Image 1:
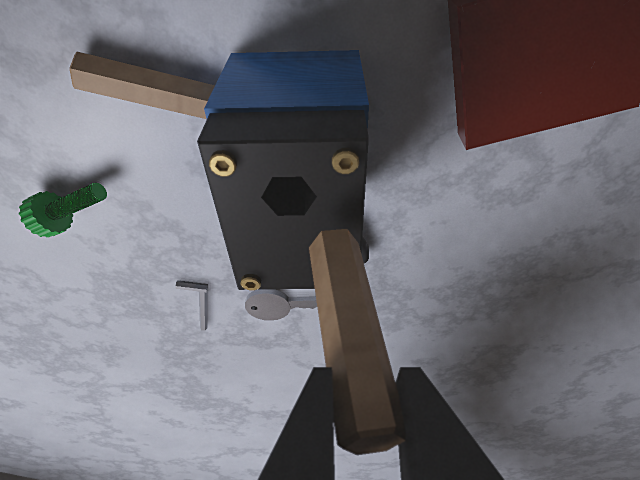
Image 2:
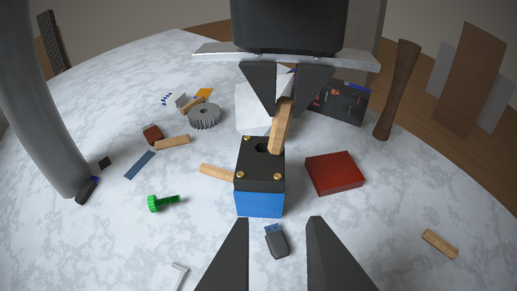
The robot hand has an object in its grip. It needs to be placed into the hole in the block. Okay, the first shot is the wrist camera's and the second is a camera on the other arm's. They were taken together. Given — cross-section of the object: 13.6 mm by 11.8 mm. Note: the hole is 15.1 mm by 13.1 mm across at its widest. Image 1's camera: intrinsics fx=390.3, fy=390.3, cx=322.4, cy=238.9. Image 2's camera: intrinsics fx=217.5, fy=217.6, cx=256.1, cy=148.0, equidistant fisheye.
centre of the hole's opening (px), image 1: (288, 197)
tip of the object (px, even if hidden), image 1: (333, 243)
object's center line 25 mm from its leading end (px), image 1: (349, 321)
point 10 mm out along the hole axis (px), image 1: (286, 221)
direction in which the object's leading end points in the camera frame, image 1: [-0.13, -0.71, 0.69]
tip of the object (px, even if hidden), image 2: (274, 150)
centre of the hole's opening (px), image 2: (262, 147)
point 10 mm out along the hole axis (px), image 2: (262, 139)
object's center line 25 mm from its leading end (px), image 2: (280, 128)
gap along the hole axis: 7.3 mm
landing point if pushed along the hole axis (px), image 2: (274, 156)
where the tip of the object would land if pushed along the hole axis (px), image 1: (332, 225)

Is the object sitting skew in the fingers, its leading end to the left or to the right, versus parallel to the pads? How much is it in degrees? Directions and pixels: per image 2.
7° left

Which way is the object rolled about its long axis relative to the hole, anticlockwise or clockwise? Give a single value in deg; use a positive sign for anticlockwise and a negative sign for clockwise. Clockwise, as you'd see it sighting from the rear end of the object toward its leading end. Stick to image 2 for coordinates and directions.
-1

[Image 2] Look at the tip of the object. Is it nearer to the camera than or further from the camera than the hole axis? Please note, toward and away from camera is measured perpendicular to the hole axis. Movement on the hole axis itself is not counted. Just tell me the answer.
nearer

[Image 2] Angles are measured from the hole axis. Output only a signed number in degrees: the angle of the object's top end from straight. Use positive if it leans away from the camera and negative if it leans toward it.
-2

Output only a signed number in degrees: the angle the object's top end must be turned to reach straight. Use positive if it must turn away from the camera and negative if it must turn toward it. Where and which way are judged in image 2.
2

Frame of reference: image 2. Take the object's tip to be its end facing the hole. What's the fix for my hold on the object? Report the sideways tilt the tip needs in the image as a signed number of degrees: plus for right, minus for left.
7°

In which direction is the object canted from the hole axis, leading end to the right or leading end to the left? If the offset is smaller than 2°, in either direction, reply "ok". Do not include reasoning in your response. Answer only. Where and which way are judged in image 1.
left

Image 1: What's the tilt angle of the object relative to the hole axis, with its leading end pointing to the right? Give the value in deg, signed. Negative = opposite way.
-7

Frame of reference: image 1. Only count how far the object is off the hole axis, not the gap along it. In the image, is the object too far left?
No

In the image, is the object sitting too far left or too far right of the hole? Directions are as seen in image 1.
Right

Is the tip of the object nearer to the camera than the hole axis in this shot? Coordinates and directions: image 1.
no

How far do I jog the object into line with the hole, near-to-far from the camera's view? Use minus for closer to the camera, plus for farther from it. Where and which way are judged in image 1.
-9.6 mm
